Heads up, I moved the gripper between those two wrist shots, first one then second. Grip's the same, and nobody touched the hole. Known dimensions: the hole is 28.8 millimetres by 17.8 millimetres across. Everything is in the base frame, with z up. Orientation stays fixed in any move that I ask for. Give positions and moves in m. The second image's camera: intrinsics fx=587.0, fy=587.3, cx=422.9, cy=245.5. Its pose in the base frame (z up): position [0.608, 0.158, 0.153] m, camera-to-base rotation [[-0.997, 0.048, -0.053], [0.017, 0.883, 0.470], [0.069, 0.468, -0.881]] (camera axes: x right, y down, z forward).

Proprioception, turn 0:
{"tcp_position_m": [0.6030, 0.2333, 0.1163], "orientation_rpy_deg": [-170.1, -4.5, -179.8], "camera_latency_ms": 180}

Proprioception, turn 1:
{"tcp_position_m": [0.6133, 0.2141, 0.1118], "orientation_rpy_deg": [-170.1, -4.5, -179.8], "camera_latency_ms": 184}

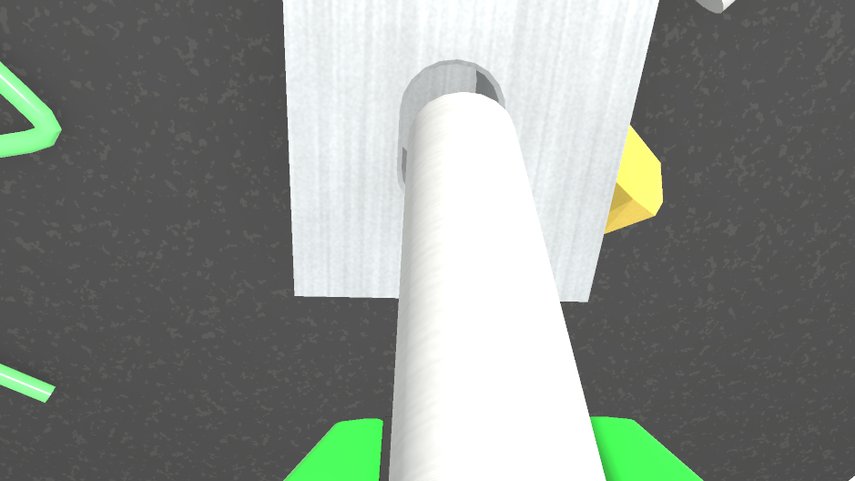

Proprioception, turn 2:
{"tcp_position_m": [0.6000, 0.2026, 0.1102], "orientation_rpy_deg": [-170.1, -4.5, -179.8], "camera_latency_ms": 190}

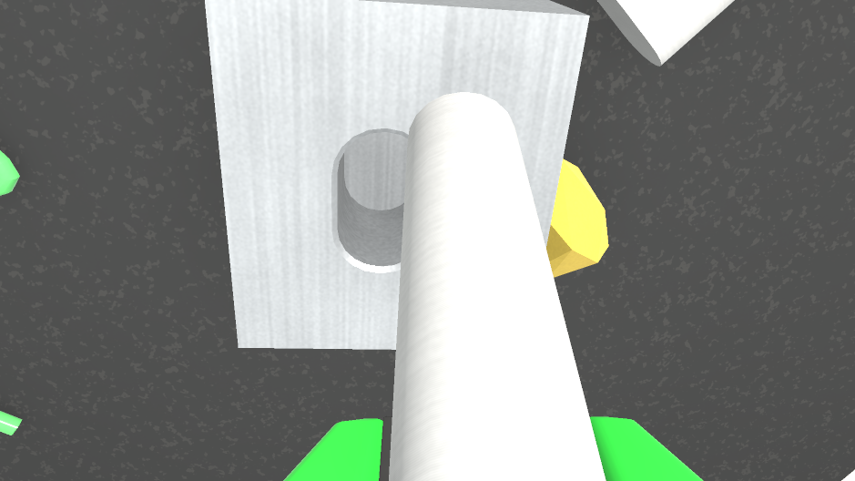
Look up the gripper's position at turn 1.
[0.6133, 0.2141, 0.1118]
